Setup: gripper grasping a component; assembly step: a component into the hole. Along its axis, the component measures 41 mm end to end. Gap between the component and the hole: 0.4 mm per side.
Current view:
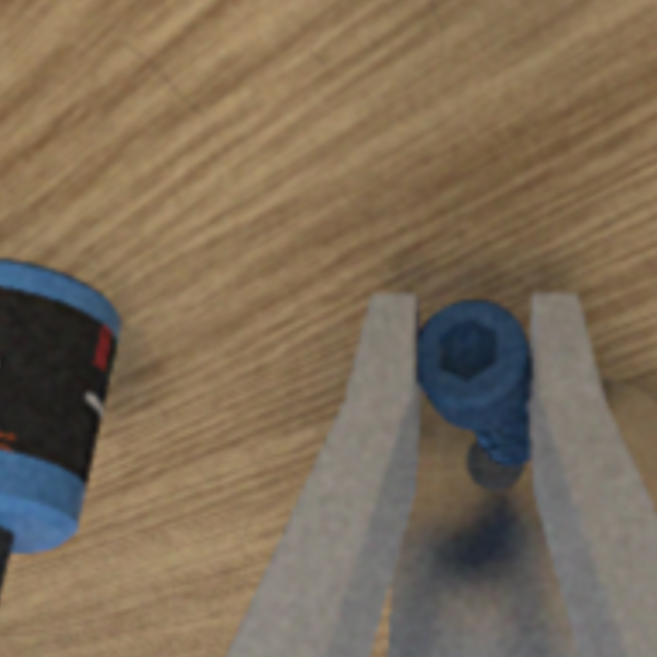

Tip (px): (512, 437)
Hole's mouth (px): (495, 461)
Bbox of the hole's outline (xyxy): [466, 432, 524, 490]
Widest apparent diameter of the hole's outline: 59 px
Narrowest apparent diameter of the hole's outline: 58 px
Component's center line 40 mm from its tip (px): (468, 352)
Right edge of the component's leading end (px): (542, 437)
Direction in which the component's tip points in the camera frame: [0.20, 0.53, 0.82]
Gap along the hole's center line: 28 mm
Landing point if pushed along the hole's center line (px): (507, 482)

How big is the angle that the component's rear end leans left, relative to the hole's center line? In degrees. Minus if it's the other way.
11

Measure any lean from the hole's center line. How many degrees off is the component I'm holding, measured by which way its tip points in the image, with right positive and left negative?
11°

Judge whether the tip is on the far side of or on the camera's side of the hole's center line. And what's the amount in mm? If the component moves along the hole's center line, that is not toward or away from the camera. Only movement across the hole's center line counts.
Camera's side, 4 mm

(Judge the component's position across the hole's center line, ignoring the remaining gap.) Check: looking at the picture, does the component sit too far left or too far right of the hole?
Too far right

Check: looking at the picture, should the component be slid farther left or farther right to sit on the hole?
Farther left
